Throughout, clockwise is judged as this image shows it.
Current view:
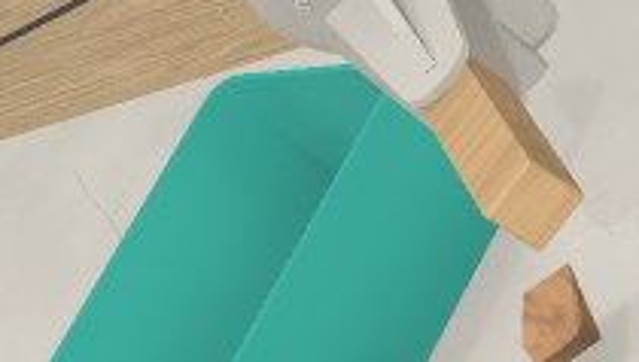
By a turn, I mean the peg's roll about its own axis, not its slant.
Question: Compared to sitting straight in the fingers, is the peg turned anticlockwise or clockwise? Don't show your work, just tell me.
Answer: Anticlockwise
